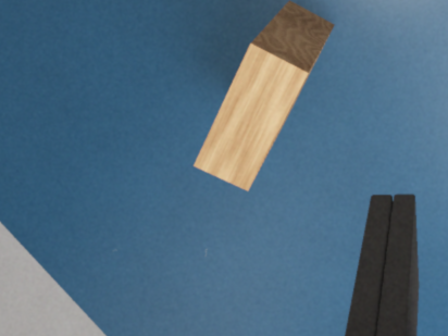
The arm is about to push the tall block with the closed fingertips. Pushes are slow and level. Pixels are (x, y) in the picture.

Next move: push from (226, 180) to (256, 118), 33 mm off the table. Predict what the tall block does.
It slides along with almost no turn.
